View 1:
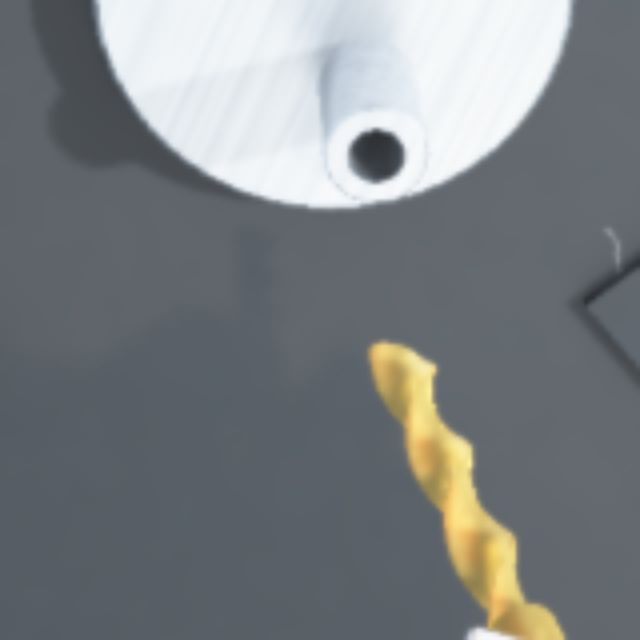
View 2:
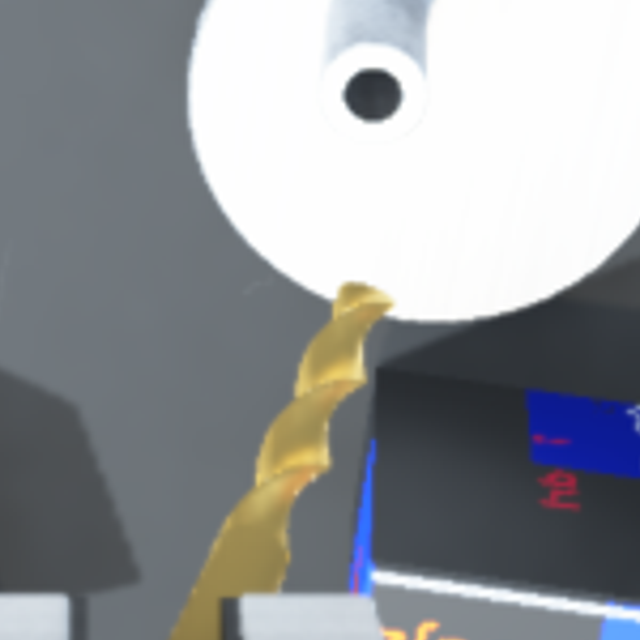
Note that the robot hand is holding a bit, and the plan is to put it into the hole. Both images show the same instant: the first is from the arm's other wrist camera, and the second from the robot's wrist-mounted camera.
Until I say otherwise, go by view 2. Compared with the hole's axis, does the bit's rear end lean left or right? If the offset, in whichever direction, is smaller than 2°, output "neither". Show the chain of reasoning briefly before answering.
Leading end at [367, 295]
30 mm back along its center line: [284, 481]
If it were straight, that would be at [360, 488]
The difference has a component of 76.2 px left
At about 13.92 px/mm, that's 76.2 / 13.92 = 5.5 mm
Its rear end leans asin(5.5 / 30) = 11° that way, so its leading end points right
So: Left
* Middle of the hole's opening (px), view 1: [376, 156]
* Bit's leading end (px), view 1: [396, 357]
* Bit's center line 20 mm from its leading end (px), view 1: [453, 482]
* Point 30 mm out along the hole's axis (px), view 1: [391, 283]
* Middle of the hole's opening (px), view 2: [373, 95]
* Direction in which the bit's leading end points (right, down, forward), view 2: [0.30, -0.35, 0.89]
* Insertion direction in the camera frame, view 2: [0.12, -0.36, 0.93]
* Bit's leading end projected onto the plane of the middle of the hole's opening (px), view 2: [375, 91]
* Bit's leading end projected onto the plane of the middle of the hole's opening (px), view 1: [373, 158]

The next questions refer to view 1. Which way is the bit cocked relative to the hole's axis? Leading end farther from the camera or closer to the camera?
Closer
